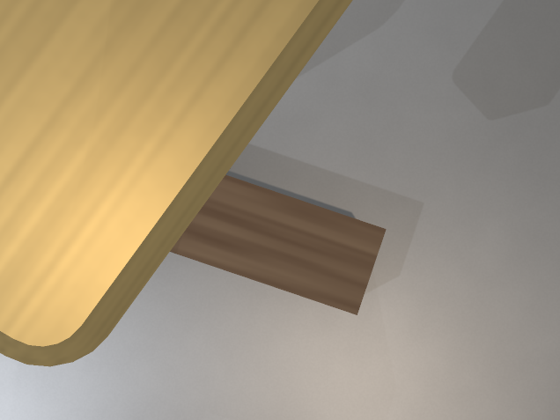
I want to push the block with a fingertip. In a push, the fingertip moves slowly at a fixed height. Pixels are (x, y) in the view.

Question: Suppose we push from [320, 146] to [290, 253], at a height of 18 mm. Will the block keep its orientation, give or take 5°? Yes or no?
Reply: No
